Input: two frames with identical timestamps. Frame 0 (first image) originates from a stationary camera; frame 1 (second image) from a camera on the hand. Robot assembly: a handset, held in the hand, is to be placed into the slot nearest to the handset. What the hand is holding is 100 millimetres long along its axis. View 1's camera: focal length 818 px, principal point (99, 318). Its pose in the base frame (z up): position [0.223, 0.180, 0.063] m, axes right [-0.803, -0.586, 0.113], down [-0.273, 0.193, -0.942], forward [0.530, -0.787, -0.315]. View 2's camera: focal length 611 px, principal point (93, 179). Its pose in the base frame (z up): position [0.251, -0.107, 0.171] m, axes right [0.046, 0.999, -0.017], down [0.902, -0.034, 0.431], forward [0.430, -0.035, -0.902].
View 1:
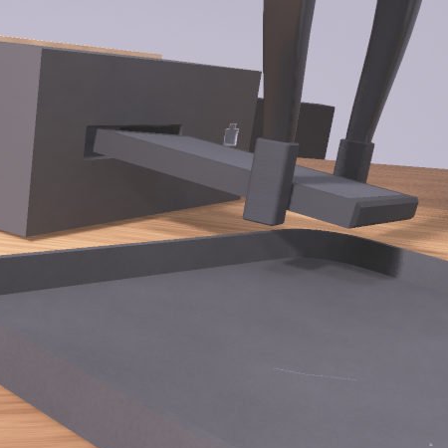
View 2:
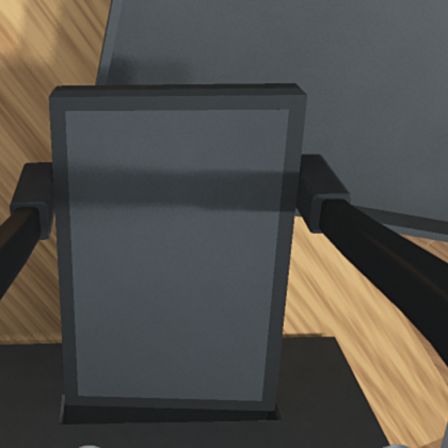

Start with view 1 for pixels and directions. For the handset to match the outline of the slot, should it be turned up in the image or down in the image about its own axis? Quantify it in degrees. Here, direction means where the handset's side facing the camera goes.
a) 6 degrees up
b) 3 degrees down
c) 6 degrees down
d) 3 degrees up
b
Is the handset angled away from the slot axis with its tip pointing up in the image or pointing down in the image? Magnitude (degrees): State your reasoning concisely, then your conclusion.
Tip at (141, 142)
50 mm back along its center line: (254, 174)
If it were straight, that would be at (258, 164)
The difference has a component of 10.3 px down in the image
At about 2.88 px/mm, that's 10.3 / 2.88 = 3.6 mm
Its tail end leans asin(3.6 / 50) = 4° that way, so its tip points up in the image
Answer: up, 4 degrees
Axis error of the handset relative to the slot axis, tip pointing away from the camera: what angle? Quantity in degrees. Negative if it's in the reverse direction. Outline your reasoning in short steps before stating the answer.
Tip at (141, 142)
50 mm back along its center line: (254, 174)
If it were straight, that would be at (258, 164)
The difference has a component of 0.5 px towards the camera
At about 1.17 px/mm, that's 0.5 / 1.17 = 0.4 mm
Its tail end leans asin(0.4 / 50) = 0° that way
Answer: 0
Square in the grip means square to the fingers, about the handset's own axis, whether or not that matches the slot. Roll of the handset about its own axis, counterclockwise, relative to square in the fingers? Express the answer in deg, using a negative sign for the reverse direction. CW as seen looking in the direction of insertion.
-2
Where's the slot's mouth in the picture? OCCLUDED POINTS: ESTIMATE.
(136, 141)
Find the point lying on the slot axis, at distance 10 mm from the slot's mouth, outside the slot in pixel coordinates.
(158, 145)
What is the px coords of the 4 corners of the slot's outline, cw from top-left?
(87, 128), (181, 126), (178, 151), (84, 157)
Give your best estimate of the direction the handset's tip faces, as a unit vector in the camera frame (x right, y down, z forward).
[-0.78, -0.34, 0.52]
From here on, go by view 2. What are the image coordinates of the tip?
(168, 401)
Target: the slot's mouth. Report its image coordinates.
(168, 407)
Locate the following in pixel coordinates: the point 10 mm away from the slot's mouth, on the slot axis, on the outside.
(168, 382)
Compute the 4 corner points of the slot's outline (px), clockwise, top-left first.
(64, 396), (269, 392), (278, 417), (62, 422)
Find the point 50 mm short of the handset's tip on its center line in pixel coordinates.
(171, 260)
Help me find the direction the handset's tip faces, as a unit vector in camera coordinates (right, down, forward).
[0.03, 0.93, 0.37]
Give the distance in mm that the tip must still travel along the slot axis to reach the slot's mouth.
2.0 mm
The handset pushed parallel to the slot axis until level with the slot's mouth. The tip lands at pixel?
(168, 406)
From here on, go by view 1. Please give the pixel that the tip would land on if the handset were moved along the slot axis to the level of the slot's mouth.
(136, 141)
